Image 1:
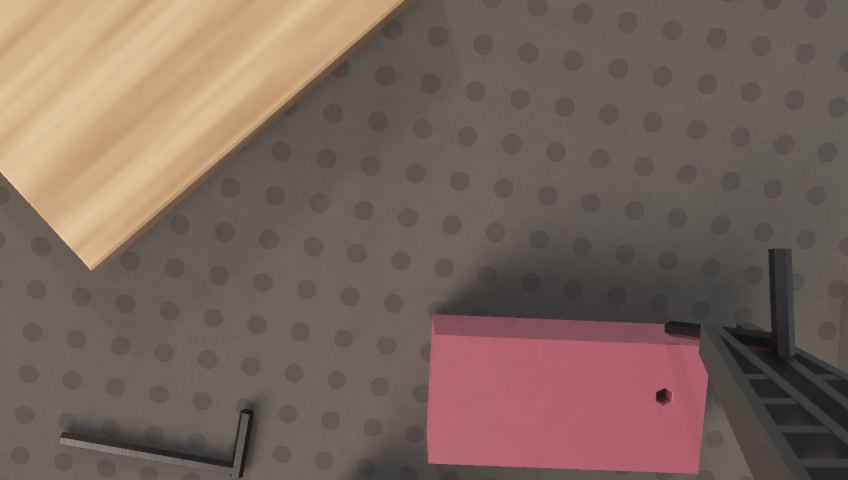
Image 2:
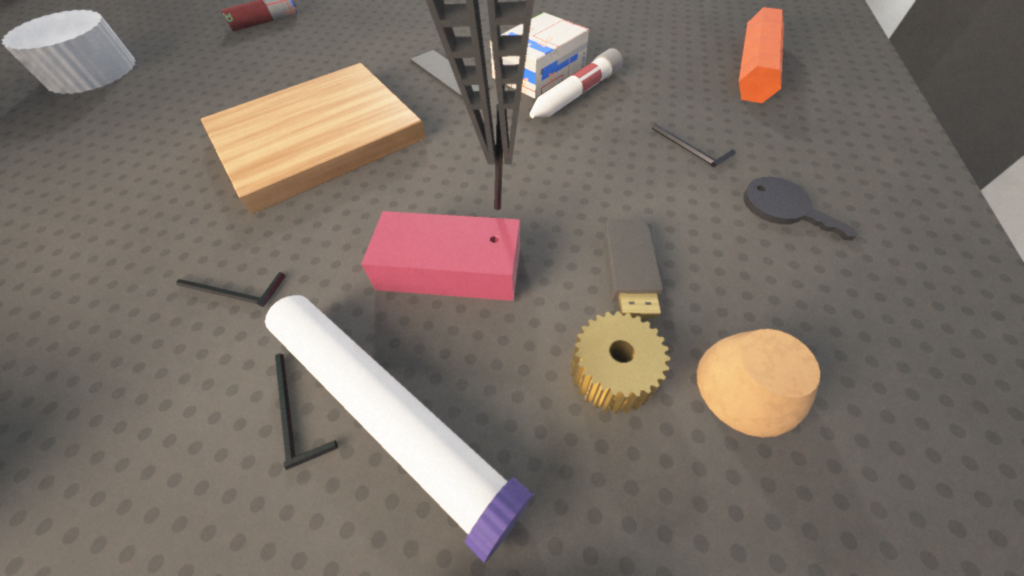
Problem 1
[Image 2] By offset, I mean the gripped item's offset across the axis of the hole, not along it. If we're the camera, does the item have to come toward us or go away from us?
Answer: toward us
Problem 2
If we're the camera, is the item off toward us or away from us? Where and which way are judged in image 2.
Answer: away from us
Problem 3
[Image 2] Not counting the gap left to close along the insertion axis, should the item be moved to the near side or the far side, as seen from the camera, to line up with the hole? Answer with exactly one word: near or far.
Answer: near
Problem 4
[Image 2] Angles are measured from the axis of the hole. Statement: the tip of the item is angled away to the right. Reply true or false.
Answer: false
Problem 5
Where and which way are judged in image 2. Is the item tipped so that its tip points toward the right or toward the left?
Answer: Its tip points toward the left.
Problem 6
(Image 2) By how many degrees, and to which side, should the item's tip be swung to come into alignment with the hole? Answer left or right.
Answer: 5.7 degrees, right
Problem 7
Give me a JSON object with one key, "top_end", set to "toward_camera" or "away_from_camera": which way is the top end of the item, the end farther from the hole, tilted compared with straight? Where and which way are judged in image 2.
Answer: {"top_end": "away_from_camera"}
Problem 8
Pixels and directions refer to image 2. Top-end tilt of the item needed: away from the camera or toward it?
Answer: The top end needs tilting 11.1° toward the camera.
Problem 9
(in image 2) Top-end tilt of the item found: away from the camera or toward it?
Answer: The top end is tilted 11.1° away from the camera.
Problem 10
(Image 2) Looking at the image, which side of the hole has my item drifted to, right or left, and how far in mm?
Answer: Right, 2 mm
